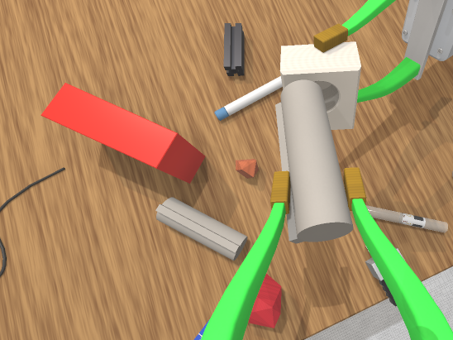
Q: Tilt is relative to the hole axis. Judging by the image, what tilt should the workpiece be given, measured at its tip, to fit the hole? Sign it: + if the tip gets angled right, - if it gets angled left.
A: 6°

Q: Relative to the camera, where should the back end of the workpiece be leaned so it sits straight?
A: Toward the camera

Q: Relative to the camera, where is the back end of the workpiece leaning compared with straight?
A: Away from the camera

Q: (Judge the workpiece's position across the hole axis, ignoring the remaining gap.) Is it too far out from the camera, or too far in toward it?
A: Too far in toward the camera, 7.8 mm.

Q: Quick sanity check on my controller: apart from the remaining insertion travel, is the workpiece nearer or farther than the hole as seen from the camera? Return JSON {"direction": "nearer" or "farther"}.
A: {"direction": "nearer"}

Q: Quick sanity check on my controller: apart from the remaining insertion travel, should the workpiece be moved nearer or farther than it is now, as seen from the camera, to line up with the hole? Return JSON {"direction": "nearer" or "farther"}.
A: {"direction": "farther"}

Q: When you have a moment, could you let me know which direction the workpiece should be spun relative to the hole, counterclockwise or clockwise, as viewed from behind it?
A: Clockwise

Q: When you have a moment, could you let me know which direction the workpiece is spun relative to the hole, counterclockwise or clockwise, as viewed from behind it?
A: Counterclockwise

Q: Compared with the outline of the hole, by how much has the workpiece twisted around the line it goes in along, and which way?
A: Anticlockwise, 25°.

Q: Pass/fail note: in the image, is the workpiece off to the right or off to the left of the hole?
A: Off to the left

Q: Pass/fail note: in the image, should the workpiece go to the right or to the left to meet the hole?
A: To the right
